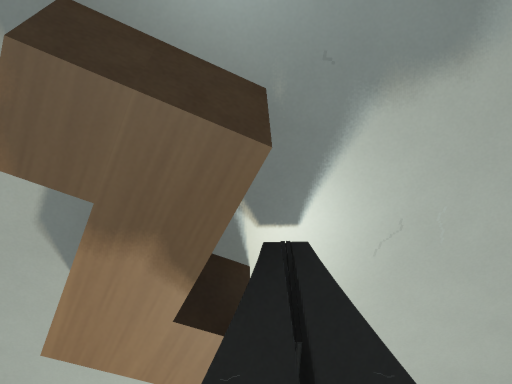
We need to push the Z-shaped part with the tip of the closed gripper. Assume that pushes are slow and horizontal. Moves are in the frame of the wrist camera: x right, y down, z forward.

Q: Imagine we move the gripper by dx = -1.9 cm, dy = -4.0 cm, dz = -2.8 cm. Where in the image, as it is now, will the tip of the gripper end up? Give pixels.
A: [204, 94]

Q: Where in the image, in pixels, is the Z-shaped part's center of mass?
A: [148, 227]

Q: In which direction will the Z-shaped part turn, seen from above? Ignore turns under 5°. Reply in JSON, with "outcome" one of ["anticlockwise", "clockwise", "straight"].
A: {"outcome": "anticlockwise"}
